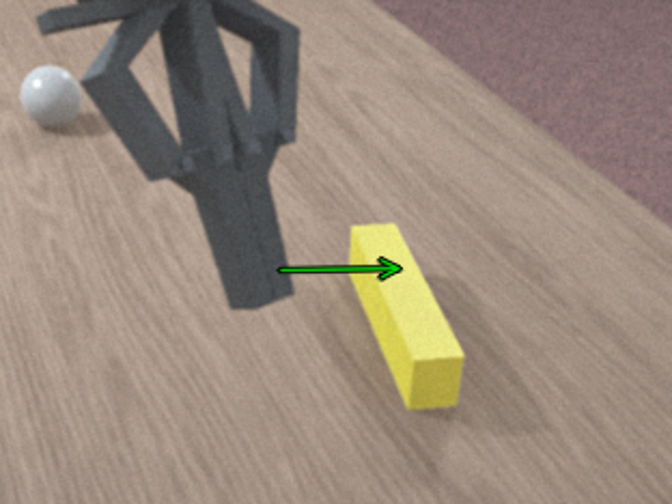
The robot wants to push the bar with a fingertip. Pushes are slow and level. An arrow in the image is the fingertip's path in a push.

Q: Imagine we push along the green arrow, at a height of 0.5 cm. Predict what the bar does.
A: It slides, and turns clockwise by about 25° (seen from above).
